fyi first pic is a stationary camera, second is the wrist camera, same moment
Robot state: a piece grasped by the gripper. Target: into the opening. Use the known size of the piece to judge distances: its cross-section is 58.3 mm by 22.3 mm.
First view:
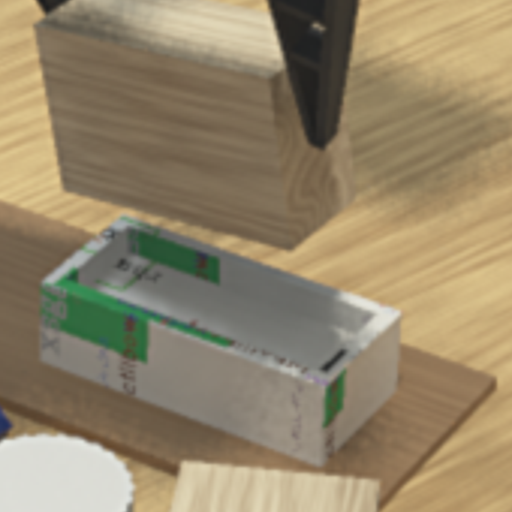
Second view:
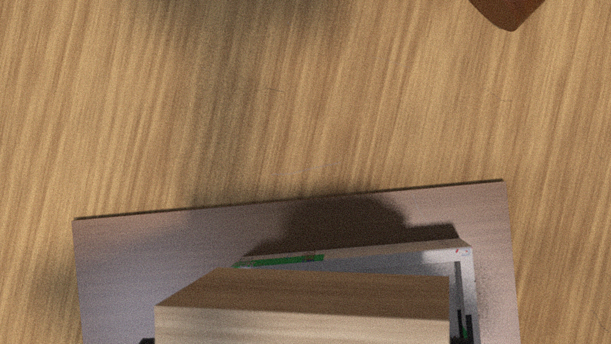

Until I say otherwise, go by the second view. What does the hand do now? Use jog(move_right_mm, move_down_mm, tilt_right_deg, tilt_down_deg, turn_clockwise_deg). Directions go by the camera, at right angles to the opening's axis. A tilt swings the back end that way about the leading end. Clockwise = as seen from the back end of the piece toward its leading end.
jog(6.7, 3.7, 9, -3, -5)

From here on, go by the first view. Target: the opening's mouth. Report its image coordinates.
(220, 295)

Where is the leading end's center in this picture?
(207, 195)

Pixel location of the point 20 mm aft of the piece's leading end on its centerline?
(194, 107)

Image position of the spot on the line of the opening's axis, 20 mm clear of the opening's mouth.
(222, 212)

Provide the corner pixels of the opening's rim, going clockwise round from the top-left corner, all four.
(65, 278), (128, 225), (377, 313), (318, 371)

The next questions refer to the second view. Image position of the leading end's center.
(329, 315)

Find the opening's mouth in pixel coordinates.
(355, 313)

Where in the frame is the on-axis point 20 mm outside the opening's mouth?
(356, 331)

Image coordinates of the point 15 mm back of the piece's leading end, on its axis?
(317, 333)

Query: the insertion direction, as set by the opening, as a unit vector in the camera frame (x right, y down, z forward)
[0.06, -0.02, 1.00]

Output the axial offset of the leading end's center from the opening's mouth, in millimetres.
19.7

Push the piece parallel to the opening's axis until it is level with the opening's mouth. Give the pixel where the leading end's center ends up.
(331, 299)

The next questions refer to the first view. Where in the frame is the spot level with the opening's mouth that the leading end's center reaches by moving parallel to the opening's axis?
(204, 276)

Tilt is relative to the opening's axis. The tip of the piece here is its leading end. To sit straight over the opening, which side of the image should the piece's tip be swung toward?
Left

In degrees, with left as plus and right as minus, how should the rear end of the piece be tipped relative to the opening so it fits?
-8.7°
